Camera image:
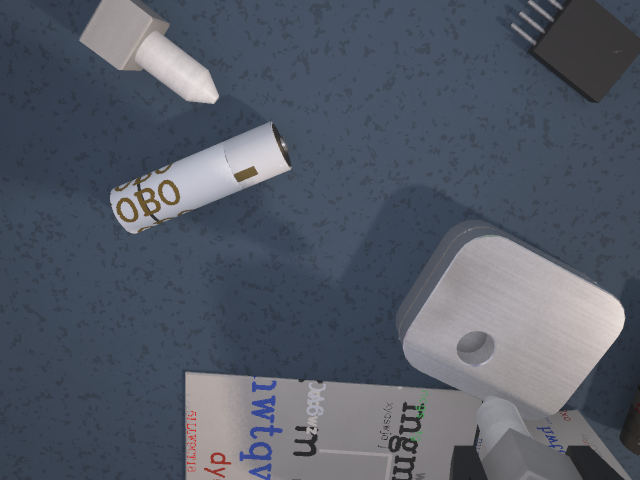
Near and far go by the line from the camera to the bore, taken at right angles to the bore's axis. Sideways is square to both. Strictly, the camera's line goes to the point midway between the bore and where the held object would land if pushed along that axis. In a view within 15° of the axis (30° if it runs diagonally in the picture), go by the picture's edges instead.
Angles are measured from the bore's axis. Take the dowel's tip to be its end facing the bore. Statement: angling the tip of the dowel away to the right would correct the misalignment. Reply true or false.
false
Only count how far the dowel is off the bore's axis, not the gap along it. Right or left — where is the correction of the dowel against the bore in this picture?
Right
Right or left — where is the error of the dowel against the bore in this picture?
Left
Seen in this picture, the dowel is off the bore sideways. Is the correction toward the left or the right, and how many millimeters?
Toward the right, 3.2 mm
